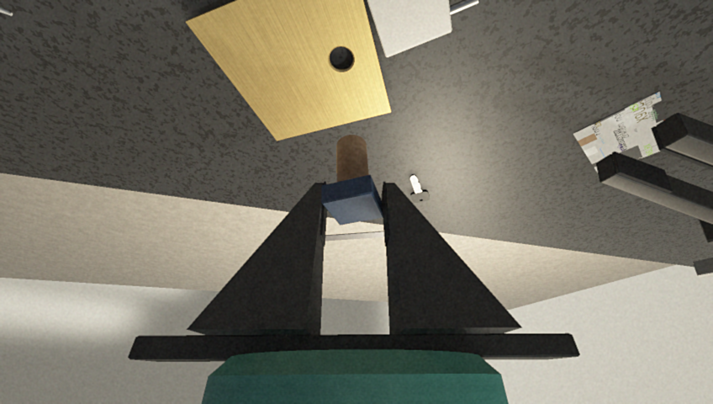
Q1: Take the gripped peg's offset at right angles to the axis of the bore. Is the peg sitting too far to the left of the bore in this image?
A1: No
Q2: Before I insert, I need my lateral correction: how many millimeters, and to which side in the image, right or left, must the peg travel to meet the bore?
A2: 6.5 mm, left
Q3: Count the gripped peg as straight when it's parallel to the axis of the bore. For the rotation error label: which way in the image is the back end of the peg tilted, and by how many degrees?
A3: Right, 2°
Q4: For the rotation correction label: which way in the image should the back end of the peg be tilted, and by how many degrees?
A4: Left, 2°
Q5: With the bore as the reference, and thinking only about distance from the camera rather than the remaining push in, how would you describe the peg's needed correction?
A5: Further from the camera
